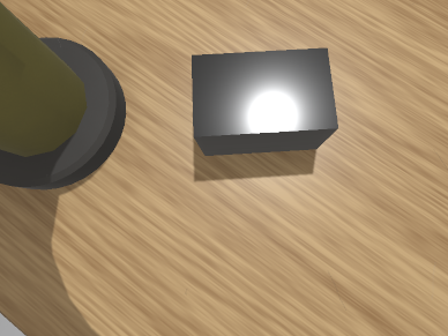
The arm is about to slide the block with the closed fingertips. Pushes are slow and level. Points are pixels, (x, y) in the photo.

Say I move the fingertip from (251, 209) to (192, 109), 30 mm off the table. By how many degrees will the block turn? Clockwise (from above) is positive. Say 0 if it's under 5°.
40
